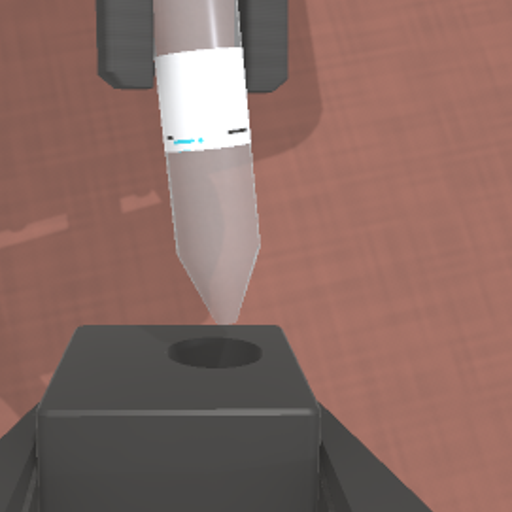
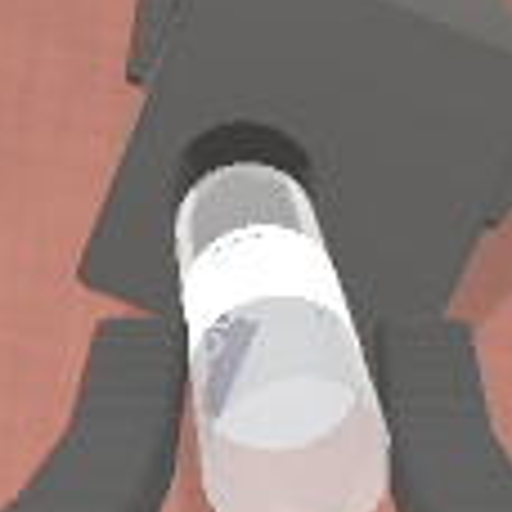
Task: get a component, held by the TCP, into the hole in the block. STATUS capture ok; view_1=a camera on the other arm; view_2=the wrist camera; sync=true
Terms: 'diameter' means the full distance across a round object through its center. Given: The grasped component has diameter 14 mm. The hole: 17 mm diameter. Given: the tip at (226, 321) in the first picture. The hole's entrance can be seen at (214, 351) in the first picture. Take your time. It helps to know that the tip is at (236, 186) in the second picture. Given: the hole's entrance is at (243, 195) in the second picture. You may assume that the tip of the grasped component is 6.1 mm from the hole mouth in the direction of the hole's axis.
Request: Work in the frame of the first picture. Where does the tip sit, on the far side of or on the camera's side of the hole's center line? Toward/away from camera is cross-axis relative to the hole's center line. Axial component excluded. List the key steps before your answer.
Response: The first picture: tip at (226, 321), hole at (214, 351)
The second picture: tip at (236, 186), hole at (243, 195)
Let g be the gap along the axis, d the offset away from the first picture's camera, and s the offset to the right in the first picture
s ≈ 1.9 mm
In the first picture it looks 5.1 mm out along the axis: 0.95 g + 0.31 d = 5.1
In the second picture it looks -0.9 mm out along the axis: 0.32 g + 0.89 d - 0.34 s = -0.9
Solving: g = 6.2 mm, d = -2.5 mm
Final answer: camera's side
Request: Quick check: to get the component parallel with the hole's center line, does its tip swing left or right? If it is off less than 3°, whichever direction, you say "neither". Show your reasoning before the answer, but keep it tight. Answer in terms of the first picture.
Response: Tip at (226, 321)
50 mm back along its center line: (194, 16)
If it were straight, that would be at (229, 15)
The difference has a component of 35.1 px left
At about 6.34 px/mm, that's 35.1 / 6.34 = 5.5 mm
Its rear end leans asin(5.5 / 50) = 6° that way, so its tip points right
Final answer: left
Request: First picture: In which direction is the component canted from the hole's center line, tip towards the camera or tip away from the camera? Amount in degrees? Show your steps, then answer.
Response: If it were straight, the component would be seen about 74° from end-on
It's seen about 73° from end-on
Its rear end leans 74 - 73 = 1° towards the camera, so its tip points away from the camera
Final answer: 1° away
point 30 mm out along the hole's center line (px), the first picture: (216, 179)
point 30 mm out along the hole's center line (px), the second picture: (235, 296)
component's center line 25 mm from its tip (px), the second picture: (256, 278)
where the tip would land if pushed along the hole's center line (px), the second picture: (238, 169)
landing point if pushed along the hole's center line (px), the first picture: (225, 356)
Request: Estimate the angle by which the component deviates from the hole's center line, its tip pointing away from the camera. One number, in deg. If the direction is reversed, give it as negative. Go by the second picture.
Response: -1
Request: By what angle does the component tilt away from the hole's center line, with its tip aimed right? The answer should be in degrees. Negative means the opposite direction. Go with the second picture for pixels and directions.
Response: -6
